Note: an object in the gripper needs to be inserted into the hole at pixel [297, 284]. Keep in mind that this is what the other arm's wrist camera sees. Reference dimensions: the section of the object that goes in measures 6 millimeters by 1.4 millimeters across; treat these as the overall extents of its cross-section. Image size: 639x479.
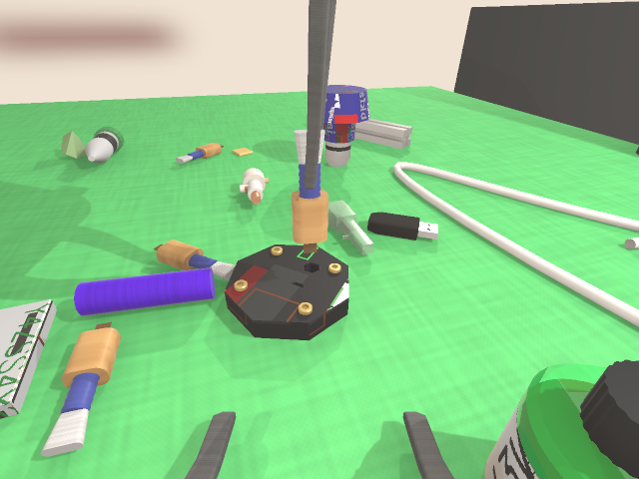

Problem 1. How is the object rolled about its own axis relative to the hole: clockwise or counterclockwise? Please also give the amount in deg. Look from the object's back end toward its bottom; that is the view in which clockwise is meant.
Unclear from this view: probably between 15° counterclockwise and 44° counterclockwise. I'd look again from closer, or from another side.
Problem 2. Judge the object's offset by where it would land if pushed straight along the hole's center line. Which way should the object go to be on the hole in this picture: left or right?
left
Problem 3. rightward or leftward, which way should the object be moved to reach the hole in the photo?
leftward
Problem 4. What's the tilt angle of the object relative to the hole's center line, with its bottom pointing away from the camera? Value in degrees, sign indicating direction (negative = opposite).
0
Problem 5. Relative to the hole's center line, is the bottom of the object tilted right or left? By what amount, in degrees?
0°
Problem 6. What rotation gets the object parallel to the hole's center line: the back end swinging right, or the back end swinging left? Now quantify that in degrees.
0°
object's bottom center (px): (310, 251)
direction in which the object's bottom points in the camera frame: [-0.01, 0.84, 0.54]
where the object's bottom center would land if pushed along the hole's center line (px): (310, 285)
